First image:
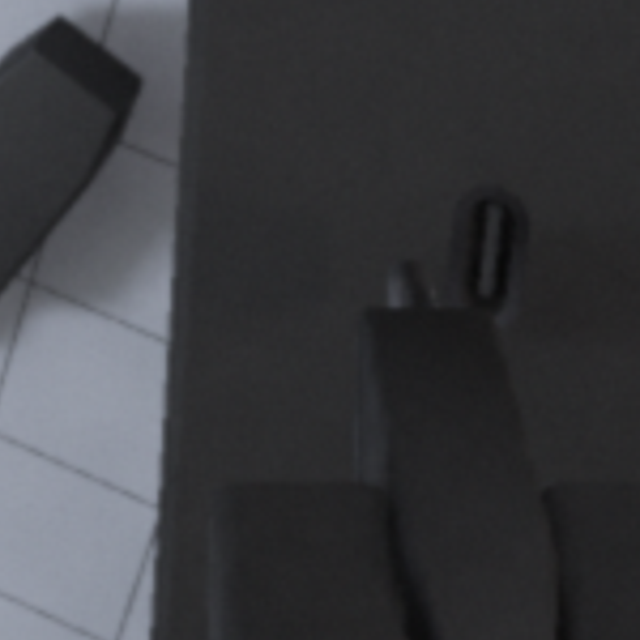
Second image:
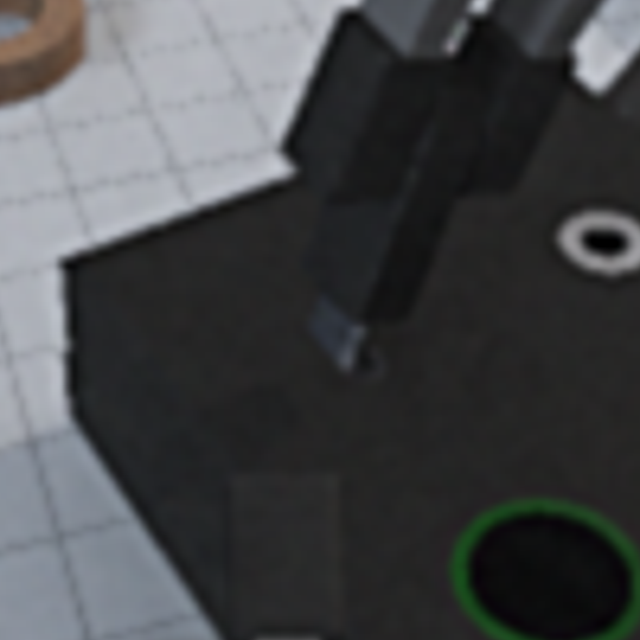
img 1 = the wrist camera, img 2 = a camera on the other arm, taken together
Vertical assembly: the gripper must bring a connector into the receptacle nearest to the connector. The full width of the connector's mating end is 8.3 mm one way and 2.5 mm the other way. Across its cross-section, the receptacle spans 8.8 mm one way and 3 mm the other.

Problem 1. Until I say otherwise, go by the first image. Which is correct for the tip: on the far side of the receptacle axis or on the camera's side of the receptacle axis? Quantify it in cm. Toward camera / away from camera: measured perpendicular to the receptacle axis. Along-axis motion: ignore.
0.34 cm to the far side

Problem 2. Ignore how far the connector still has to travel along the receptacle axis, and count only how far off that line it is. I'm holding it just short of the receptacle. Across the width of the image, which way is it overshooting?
To the left.

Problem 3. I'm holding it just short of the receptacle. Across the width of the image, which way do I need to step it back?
To the right.

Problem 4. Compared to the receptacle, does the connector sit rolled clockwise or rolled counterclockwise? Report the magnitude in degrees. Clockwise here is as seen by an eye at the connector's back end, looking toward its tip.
2° counterclockwise

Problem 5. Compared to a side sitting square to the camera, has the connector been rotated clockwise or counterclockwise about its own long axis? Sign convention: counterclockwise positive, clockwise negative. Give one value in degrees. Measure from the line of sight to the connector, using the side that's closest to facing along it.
-13

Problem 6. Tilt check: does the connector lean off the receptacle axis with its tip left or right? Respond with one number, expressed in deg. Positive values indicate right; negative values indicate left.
-20

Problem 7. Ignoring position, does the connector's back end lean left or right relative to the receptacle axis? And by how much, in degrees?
20° right

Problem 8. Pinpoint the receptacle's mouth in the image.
(487, 258)

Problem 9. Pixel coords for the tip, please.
(406, 313)

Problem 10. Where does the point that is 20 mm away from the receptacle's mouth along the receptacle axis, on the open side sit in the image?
(412, 439)

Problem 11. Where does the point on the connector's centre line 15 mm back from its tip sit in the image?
(437, 463)

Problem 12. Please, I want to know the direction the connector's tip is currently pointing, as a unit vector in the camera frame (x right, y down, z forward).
[0.00, -0.41, 0.91]

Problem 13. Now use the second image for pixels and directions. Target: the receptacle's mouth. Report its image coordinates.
(350, 349)

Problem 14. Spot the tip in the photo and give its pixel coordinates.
(332, 347)

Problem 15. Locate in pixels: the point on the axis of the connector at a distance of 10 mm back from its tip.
(361, 271)

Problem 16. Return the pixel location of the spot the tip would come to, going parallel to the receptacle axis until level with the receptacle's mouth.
(332, 376)

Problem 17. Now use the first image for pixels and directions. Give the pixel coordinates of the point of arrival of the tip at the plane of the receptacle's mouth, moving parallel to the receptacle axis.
(422, 277)

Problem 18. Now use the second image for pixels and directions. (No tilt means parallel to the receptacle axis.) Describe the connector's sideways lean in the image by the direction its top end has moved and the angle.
Right, 17°

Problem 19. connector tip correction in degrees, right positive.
17

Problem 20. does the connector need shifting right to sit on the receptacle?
yes

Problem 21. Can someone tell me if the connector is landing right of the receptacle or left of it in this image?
It's landing left of it.
